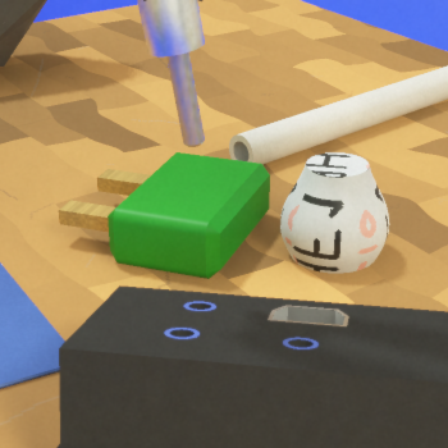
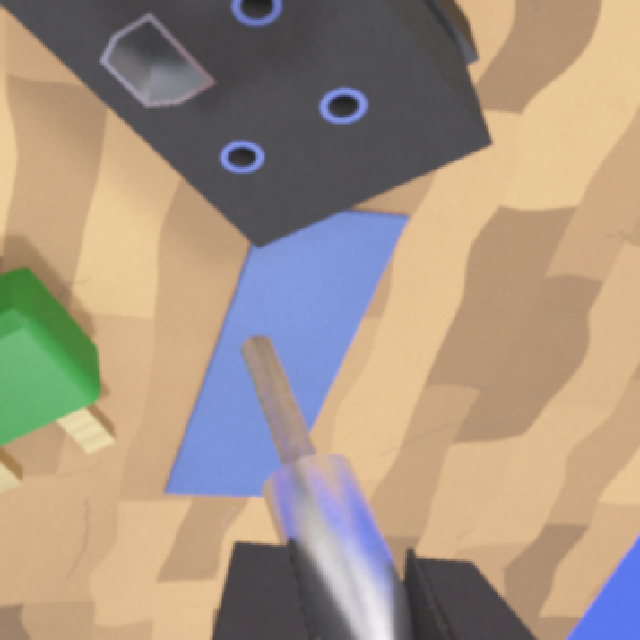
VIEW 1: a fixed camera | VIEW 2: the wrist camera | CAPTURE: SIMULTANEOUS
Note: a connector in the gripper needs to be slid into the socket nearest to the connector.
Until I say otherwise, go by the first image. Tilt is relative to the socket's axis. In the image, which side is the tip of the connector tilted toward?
Right
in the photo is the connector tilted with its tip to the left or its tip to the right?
right
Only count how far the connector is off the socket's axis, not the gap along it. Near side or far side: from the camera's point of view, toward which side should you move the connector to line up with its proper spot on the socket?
Near side
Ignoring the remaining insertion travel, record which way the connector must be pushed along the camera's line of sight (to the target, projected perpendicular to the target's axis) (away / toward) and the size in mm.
Toward, 1 mm
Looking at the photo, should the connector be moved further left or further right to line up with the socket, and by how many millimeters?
Further right, 2 mm
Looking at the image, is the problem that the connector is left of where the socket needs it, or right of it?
It's left of it.
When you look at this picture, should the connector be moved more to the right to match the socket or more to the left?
right
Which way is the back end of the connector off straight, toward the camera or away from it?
Toward the camera, by 11°.
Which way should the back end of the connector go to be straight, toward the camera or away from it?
Away from the camera, by 11°.
